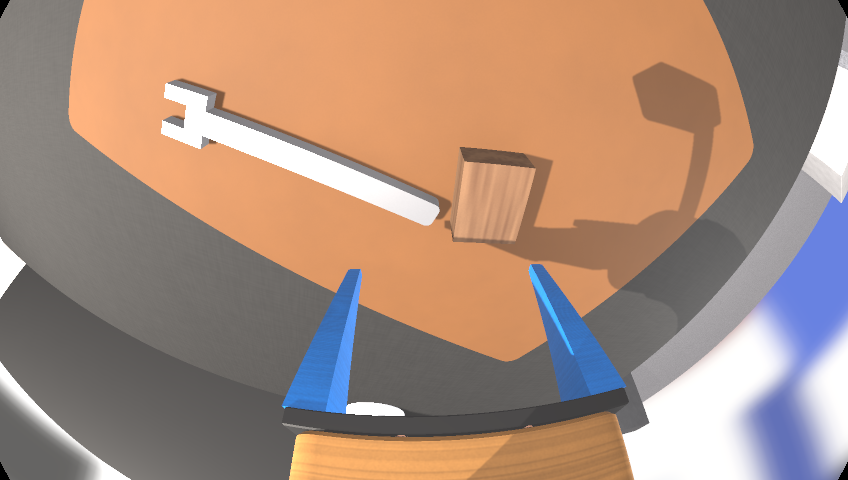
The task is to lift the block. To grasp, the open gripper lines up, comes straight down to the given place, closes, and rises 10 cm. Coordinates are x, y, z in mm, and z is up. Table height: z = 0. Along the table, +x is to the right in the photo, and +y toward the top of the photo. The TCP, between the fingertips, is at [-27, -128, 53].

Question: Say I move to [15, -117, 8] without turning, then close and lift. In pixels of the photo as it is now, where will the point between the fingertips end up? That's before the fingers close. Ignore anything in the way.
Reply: [515, 198]

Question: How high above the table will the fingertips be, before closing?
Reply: 8 mm

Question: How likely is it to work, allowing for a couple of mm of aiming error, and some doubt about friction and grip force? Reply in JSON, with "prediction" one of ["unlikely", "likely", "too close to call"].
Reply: {"prediction": "likely"}

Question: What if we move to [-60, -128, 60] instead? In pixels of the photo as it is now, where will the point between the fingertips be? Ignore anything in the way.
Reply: [371, 281]

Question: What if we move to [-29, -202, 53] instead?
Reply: [436, 354]

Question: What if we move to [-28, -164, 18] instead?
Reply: [438, 272]
